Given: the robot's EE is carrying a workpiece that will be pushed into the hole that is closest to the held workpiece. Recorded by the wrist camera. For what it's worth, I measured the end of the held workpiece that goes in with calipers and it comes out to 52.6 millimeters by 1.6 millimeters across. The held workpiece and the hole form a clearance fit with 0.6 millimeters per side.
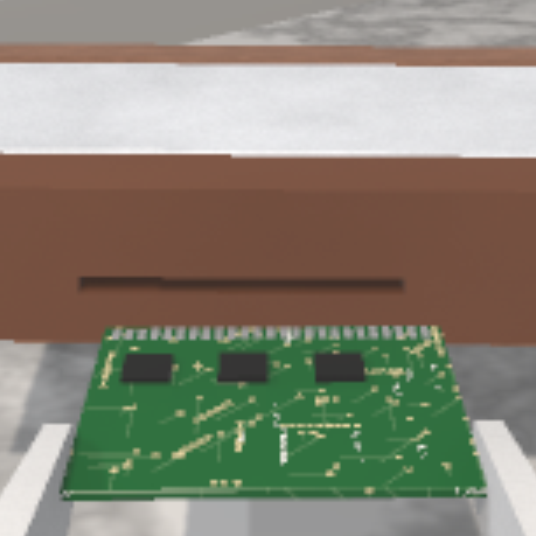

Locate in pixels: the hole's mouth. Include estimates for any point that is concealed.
[242, 285]
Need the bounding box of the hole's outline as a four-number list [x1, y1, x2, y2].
[78, 277, 405, 294]
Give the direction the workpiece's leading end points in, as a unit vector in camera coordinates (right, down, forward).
[0.00, -0.48, 0.88]
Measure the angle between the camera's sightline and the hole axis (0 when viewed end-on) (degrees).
26
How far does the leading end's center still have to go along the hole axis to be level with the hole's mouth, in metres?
0.010 m
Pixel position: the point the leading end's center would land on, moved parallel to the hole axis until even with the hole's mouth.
[272, 301]
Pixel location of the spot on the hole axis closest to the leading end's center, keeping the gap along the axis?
[240, 315]
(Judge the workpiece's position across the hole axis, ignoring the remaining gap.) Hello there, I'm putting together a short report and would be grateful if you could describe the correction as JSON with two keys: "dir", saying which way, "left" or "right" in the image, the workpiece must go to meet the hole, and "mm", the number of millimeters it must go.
{"dir": "left", "mm": 5}
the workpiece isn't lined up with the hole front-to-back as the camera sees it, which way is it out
back, away from the camera
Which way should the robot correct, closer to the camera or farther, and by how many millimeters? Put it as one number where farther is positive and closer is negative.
-3 mm
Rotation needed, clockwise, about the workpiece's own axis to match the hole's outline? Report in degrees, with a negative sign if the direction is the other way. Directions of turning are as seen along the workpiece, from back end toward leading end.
1
